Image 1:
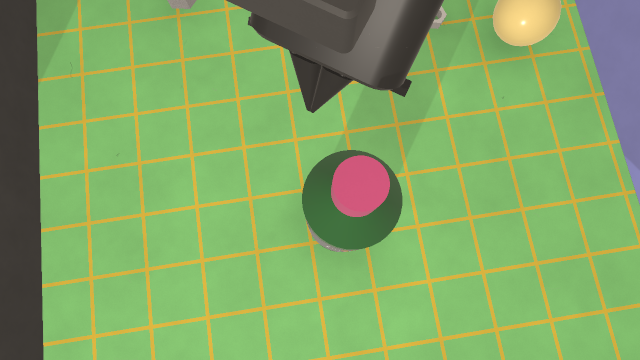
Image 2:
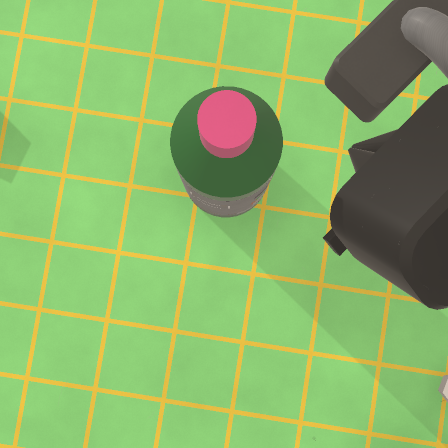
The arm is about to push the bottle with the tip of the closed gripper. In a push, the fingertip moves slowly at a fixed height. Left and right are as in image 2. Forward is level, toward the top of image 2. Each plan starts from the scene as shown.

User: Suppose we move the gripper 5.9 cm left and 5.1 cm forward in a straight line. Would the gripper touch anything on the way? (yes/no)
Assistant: yes

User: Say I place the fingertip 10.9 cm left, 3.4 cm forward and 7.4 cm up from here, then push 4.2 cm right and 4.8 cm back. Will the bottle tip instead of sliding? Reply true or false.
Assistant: true

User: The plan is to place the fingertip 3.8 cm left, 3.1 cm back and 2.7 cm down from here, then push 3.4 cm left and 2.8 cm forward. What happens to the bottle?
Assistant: It slides along, and stays upright.
